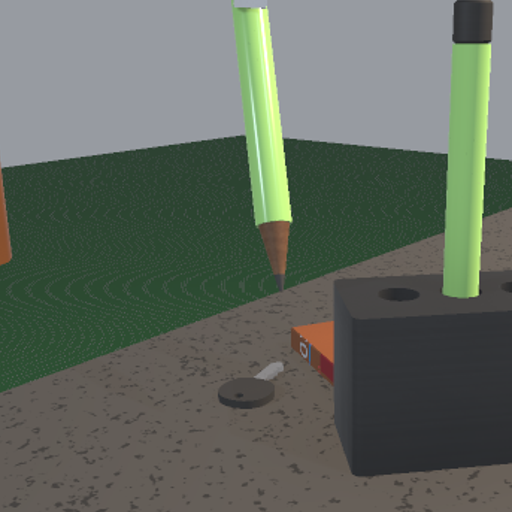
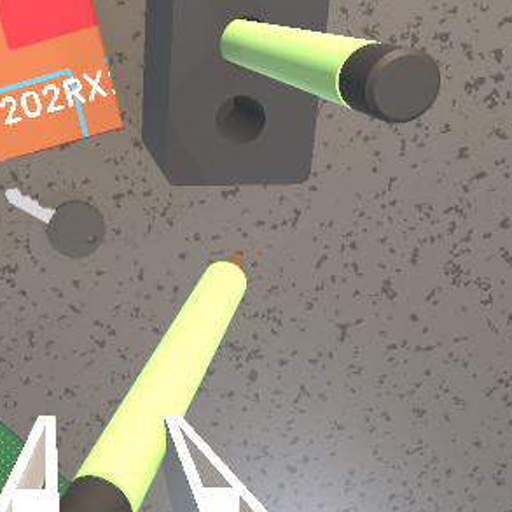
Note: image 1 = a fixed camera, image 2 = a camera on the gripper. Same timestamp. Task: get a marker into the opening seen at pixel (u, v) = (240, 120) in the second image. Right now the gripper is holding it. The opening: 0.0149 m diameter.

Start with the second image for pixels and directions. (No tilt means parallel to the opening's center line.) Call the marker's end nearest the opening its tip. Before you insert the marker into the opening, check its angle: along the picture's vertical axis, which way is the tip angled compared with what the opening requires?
Up
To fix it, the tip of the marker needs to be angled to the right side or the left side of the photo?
It needs to be angled to the left side.
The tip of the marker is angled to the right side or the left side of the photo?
It is angled to the right side.
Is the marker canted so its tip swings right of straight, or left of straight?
Right
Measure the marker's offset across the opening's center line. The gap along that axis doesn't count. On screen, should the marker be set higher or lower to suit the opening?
higher
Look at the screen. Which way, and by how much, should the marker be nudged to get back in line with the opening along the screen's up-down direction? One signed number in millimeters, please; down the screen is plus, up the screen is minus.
-40.6 mm
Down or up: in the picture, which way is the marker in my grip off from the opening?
down
